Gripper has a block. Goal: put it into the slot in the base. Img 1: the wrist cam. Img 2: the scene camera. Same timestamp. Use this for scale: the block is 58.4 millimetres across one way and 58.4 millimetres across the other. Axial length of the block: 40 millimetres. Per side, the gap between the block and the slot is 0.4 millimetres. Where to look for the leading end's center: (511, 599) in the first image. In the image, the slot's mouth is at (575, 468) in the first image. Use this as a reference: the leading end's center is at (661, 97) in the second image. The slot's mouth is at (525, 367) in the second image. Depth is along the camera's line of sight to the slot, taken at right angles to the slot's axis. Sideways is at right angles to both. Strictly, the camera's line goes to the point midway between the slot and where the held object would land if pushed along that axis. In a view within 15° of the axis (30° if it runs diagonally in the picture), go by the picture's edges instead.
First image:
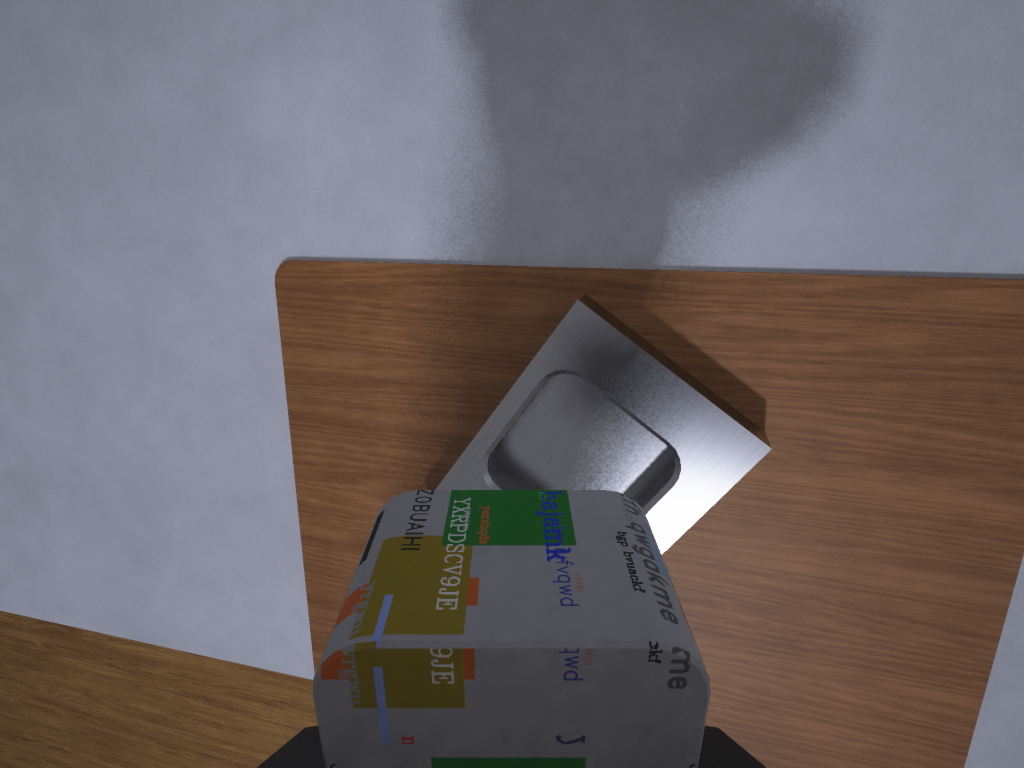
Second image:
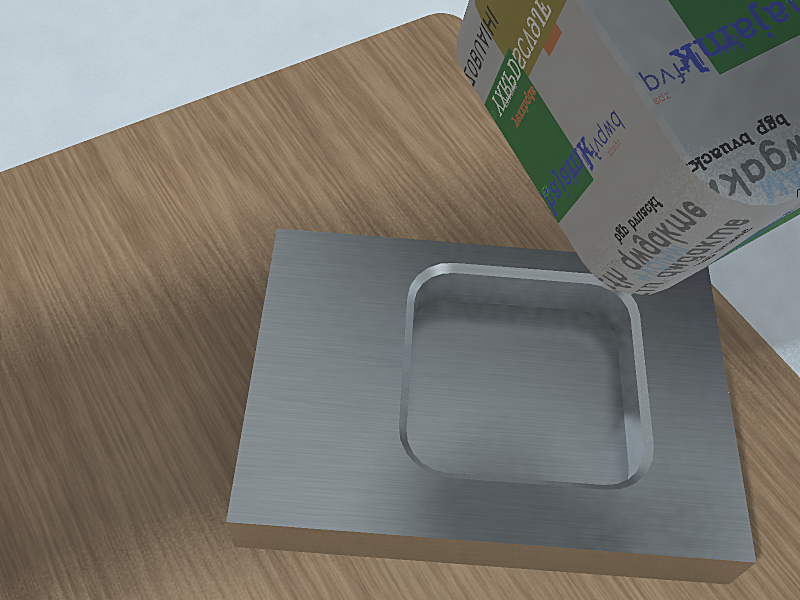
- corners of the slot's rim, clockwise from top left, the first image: (560, 363), (687, 463), (589, 564), (476, 471)
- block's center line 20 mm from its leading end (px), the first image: (511, 675)
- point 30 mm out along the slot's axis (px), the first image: (559, 503)
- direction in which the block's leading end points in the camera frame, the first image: [0.00, -0.35, 0.94]
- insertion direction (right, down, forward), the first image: [0.29, -0.24, 0.93]
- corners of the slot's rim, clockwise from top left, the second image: (416, 265), (629, 282), (649, 485), (404, 466)
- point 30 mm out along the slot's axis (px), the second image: (546, 304)
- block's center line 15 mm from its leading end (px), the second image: (698, 51)
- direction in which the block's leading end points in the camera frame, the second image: [-0.12, 0.28, 0.95]
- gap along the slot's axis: 93.4 mm
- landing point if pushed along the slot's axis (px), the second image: (555, 361)
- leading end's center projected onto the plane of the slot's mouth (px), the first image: (582, 449)
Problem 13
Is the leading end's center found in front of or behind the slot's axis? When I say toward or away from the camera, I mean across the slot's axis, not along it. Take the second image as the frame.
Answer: behind
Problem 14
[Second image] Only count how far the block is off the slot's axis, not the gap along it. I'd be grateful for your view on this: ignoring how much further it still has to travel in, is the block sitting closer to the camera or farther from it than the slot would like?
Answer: farther
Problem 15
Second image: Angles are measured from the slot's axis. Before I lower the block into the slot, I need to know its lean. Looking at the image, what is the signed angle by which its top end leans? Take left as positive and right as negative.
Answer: -10°
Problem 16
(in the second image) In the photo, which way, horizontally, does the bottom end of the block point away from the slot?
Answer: Left
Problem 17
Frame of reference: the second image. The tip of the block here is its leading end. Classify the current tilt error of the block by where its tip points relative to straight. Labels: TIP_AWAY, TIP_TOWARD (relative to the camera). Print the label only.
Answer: TIP_AWAY
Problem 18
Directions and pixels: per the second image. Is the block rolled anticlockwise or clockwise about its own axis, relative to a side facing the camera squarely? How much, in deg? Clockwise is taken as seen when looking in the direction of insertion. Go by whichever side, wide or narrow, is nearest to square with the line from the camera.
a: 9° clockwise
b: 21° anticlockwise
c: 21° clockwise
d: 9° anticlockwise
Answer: c
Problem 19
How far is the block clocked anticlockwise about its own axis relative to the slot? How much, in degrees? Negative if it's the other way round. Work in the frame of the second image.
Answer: 34
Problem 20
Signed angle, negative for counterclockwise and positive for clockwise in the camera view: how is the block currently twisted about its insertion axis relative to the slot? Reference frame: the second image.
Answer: -34°
